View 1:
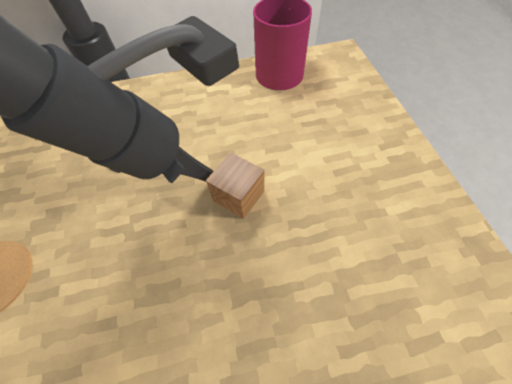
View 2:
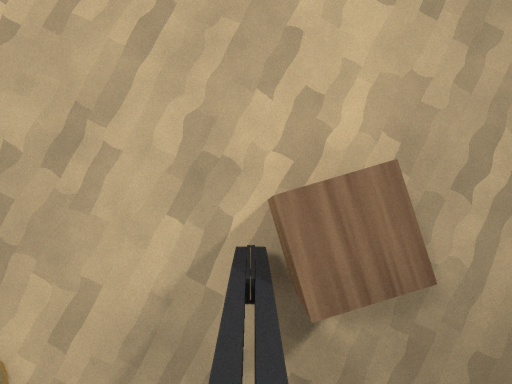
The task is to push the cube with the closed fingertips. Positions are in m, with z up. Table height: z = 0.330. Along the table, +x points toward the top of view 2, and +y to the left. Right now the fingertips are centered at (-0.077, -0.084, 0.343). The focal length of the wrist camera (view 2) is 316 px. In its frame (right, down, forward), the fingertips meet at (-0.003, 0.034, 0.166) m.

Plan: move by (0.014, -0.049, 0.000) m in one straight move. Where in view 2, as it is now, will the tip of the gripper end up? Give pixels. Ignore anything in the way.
(343, 229)

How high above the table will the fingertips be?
0.013 m

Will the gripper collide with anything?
Yes.

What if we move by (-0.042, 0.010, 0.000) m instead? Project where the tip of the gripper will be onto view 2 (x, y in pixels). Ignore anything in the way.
(231, 339)

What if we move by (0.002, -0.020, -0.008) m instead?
(287, 250)

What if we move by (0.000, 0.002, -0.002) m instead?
(247, 255)

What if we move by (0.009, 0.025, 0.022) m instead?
(196, 244)

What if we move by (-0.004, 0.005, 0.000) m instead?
(242, 264)
